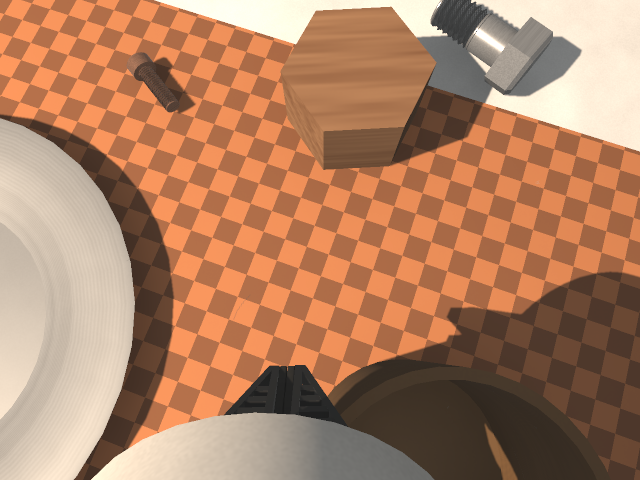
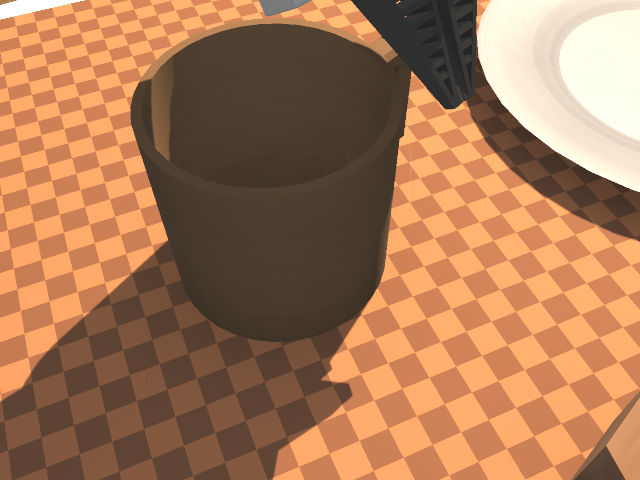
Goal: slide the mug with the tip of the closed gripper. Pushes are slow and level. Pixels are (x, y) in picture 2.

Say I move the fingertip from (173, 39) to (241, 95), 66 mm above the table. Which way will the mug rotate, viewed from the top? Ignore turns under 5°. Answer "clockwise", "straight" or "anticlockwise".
straight
